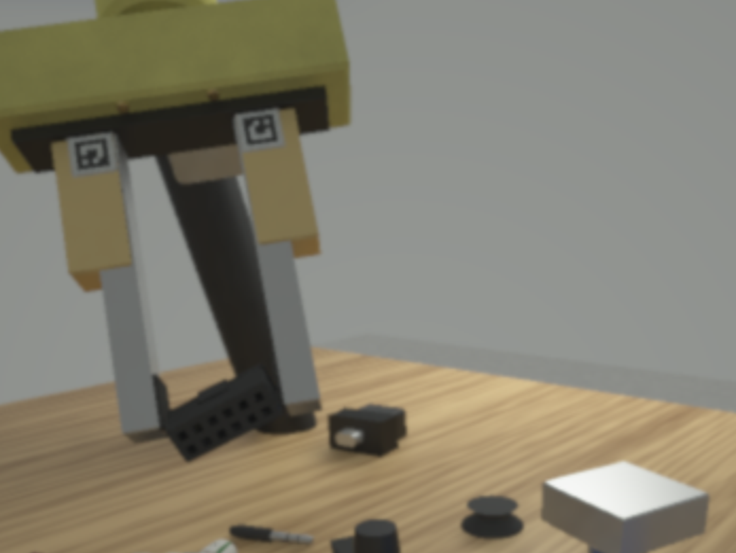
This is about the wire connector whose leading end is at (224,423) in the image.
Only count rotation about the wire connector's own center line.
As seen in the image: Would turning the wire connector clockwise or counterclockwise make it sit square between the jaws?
Clockwise
